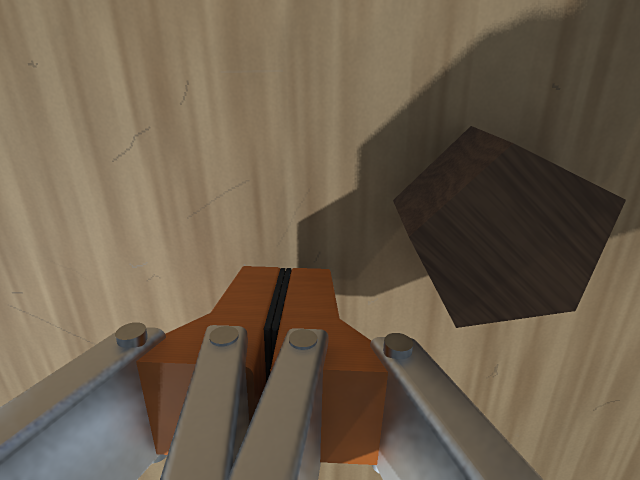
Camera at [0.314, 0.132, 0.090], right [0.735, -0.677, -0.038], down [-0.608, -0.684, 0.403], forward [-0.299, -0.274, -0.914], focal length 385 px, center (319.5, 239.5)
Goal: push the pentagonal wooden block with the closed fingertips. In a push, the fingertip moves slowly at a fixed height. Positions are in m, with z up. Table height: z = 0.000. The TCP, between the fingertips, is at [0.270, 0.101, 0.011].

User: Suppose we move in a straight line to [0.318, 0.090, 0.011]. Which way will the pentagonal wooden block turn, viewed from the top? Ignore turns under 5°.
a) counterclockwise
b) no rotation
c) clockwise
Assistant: c
